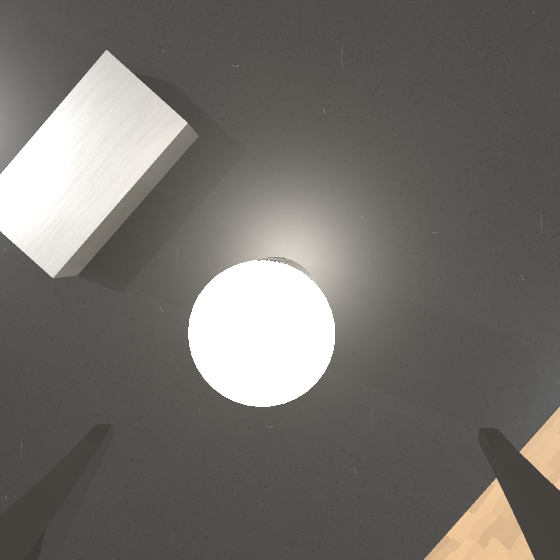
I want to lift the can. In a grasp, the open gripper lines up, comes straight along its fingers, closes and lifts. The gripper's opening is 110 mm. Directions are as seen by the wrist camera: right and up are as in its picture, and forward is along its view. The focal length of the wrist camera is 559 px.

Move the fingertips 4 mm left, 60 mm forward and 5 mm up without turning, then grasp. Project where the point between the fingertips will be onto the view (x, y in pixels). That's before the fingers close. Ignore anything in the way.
(281, 378)

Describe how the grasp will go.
It slips out as the fingers close.

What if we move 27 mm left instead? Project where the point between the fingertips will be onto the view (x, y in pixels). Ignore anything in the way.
(204, 431)

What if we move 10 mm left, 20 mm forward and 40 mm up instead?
(262, 297)

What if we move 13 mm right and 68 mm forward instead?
(320, 388)

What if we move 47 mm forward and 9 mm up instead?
(291, 375)

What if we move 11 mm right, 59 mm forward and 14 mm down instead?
(316, 427)

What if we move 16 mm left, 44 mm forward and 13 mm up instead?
(250, 366)
